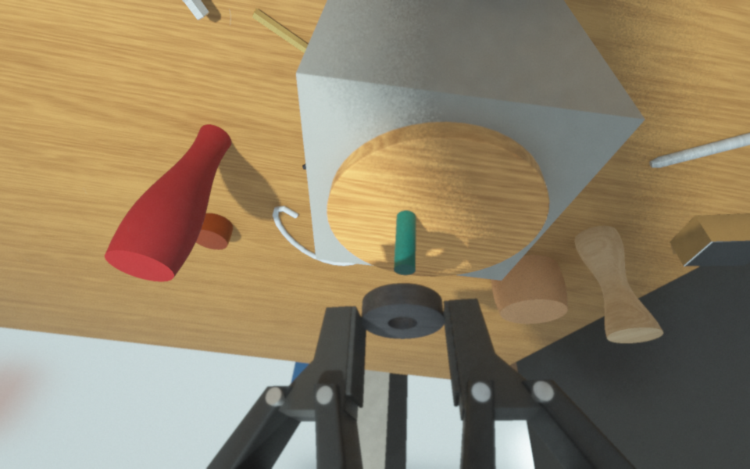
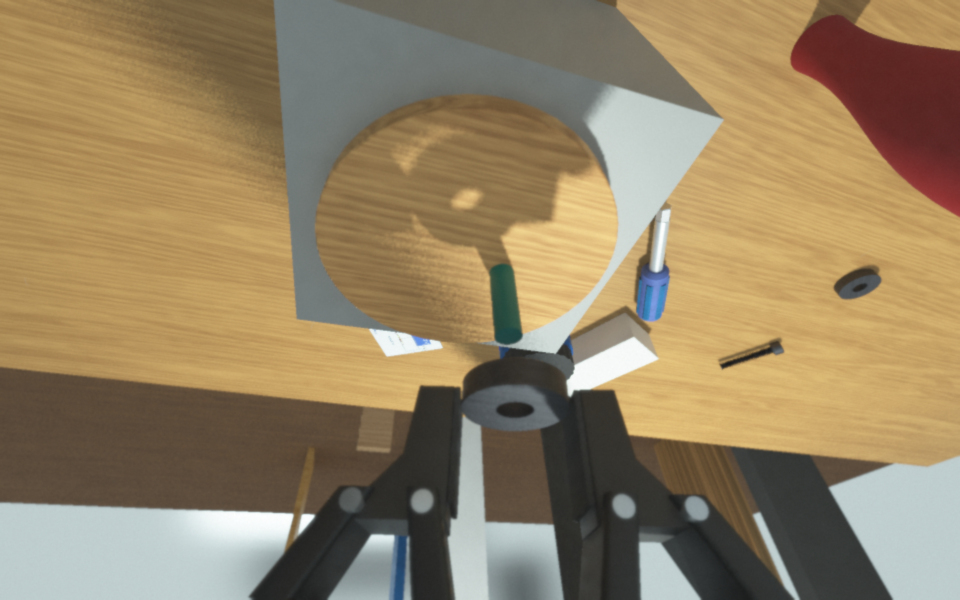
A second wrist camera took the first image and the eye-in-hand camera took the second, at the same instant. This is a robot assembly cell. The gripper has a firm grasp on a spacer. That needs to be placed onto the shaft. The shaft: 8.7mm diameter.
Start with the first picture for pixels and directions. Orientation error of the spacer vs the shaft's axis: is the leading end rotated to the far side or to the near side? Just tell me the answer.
far side
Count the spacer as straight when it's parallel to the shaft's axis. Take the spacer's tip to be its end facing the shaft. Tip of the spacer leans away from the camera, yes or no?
Yes
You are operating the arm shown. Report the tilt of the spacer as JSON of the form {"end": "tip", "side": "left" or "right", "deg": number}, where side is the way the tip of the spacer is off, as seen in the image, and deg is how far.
{"end": "tip", "side": "left", "deg": 3}
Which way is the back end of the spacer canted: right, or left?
It's canted right.
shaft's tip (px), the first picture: (404, 270)
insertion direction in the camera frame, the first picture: [0.08, -0.81, 0.58]
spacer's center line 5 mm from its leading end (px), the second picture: (514, 400)
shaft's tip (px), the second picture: (508, 336)
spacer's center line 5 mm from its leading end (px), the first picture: (402, 315)
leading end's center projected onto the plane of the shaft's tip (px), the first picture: (403, 267)
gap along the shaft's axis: 0.0149 m
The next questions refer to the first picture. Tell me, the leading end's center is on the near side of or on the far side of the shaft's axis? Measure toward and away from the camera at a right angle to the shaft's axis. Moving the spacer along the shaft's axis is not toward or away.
near side
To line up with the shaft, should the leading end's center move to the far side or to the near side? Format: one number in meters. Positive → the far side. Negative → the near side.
0.0021
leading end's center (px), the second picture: (514, 383)
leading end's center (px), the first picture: (401, 302)
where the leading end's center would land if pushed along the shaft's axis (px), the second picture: (509, 340)
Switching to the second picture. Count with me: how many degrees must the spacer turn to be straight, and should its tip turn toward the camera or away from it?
2 degrees, away from the camera.
